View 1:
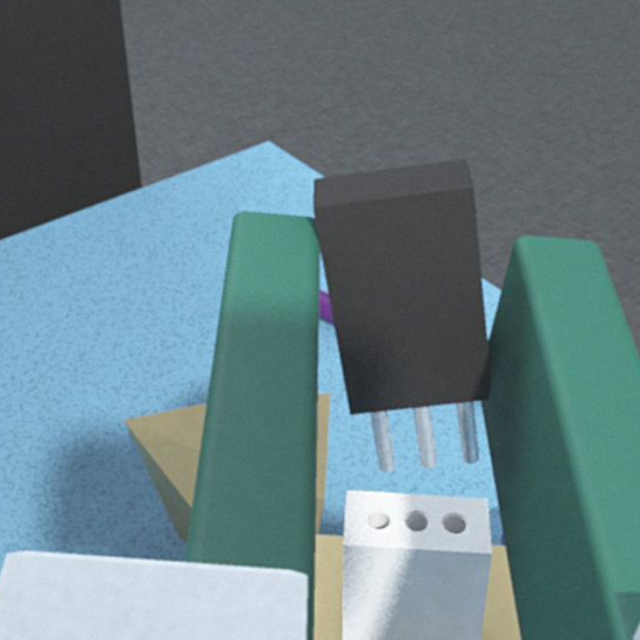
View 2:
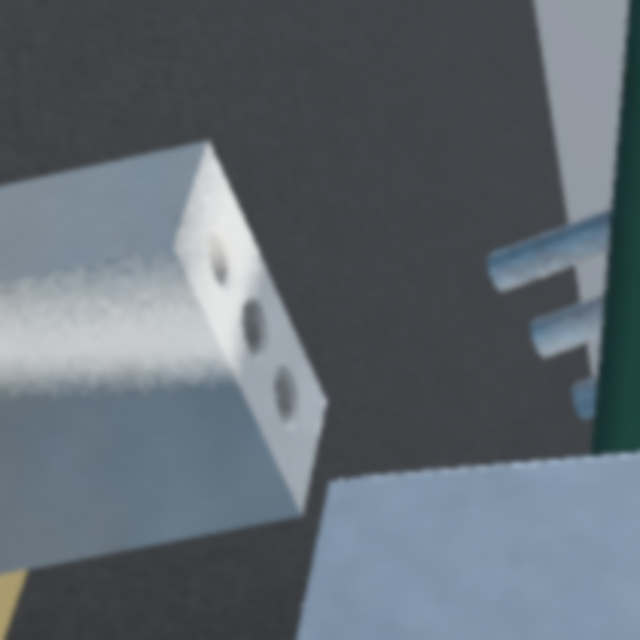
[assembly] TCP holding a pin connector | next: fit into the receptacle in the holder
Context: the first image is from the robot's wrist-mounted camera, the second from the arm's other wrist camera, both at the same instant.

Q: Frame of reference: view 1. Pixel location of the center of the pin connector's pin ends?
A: (428, 462)
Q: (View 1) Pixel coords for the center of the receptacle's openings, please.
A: (416, 521)
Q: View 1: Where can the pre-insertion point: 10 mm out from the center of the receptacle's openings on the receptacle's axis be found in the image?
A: (420, 468)
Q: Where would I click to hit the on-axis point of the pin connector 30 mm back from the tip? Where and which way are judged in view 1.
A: (400, 253)
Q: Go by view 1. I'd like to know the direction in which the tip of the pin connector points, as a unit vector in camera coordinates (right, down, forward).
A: [0.16, 0.87, 0.47]
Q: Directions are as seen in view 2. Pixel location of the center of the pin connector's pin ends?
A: (538, 339)
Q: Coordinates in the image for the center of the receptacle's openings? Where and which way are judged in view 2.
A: (255, 329)
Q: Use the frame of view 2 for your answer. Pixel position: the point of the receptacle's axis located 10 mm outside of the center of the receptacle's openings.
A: (430, 293)
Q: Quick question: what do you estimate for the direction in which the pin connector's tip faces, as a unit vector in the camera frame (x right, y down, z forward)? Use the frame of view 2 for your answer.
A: [-0.92, 0.36, 0.15]
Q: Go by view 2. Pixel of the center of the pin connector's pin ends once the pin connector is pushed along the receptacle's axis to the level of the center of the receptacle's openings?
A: (244, 399)
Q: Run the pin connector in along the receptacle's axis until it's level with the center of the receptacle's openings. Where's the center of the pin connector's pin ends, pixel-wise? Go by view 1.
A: (422, 550)
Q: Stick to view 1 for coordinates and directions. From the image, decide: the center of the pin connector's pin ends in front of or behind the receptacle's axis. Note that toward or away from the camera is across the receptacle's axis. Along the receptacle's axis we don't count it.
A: In front
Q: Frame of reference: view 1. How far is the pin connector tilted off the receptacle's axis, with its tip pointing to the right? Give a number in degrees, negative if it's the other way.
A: 8.7
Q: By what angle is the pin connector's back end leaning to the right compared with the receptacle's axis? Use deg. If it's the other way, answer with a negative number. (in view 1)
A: -8.7
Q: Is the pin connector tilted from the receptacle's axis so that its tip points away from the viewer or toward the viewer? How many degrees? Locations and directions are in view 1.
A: Toward, 2.2°
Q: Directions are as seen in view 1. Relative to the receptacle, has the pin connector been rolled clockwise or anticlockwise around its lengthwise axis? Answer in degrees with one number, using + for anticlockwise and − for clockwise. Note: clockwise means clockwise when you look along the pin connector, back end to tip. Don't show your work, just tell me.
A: 3.9
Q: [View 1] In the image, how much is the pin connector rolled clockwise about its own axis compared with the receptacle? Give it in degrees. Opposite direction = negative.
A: -3.9
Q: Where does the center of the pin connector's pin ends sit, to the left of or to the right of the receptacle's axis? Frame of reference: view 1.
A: Right
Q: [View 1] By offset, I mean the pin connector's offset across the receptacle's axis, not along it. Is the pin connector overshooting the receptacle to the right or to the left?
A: right
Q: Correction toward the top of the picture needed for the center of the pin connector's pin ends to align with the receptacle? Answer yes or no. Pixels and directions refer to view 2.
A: Yes
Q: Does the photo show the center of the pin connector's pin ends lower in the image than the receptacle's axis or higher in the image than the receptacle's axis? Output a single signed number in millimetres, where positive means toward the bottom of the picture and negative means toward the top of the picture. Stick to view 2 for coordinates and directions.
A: 3.5
